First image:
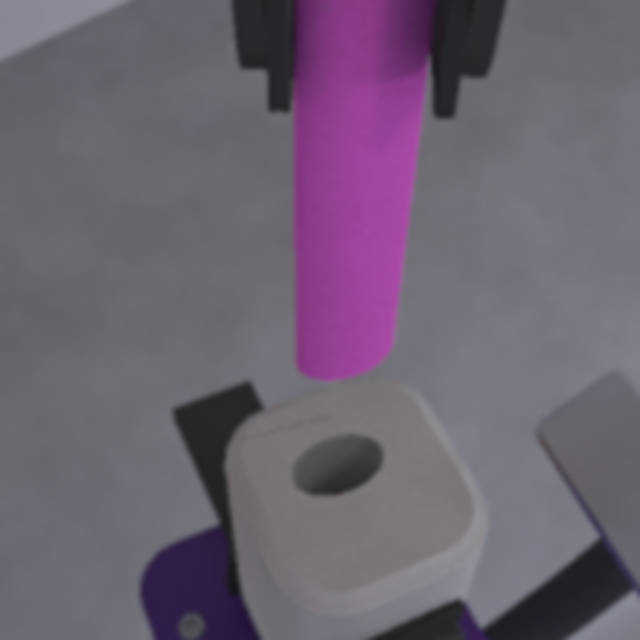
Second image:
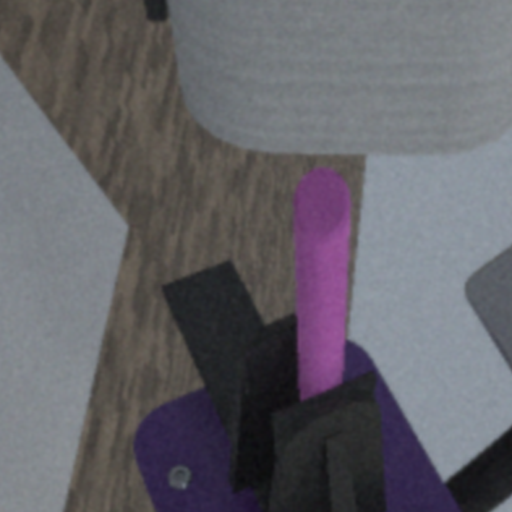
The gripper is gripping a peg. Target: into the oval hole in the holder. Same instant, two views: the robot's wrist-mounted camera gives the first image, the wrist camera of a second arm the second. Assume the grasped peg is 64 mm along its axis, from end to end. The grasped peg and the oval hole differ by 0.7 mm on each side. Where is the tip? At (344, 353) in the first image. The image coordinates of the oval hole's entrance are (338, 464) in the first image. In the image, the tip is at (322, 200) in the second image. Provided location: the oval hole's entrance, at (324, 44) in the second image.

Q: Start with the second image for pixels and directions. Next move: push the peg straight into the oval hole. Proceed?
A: Yes. It's lined up and straight, so guide it straight in.
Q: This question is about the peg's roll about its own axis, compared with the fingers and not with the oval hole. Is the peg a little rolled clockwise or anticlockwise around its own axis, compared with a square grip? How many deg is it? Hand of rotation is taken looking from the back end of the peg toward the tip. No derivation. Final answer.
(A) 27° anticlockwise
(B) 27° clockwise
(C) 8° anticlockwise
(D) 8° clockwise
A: A
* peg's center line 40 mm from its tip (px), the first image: (363, 46)
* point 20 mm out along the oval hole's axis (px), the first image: (343, 375)
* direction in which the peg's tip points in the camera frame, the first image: [-0.04, 0.56, 0.83]
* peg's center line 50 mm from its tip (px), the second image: (320, 391)
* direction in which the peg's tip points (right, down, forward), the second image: [0.02, -0.57, -0.82]
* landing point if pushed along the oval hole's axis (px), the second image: (324, 44)
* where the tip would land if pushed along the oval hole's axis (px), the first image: (338, 464)
